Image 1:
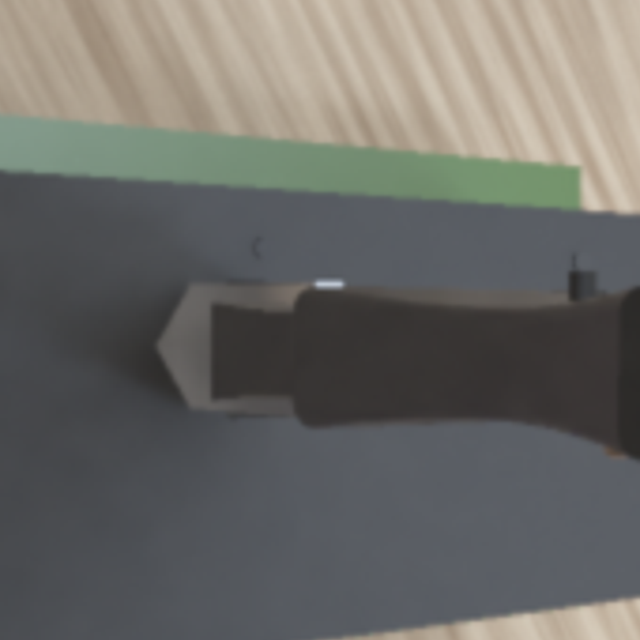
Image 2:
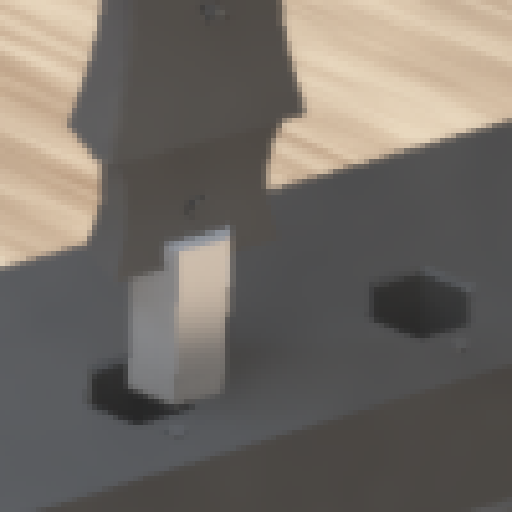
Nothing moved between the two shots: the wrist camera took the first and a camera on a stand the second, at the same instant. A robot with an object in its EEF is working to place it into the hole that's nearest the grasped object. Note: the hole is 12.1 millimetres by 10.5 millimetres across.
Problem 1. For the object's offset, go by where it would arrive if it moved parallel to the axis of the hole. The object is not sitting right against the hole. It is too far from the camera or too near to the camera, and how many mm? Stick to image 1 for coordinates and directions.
Too near to the camera, by 4 mm.
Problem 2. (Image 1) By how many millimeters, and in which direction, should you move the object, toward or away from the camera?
4 mm away from the camera
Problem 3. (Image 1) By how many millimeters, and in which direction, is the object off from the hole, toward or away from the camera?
4 mm toward the camera
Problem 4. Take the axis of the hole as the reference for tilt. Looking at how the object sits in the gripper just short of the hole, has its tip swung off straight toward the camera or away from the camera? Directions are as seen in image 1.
Its tip has swung 2° away from the camera.
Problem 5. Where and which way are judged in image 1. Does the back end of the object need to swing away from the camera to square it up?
Yes
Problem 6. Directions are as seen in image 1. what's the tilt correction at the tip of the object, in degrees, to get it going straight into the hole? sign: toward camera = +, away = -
+2°
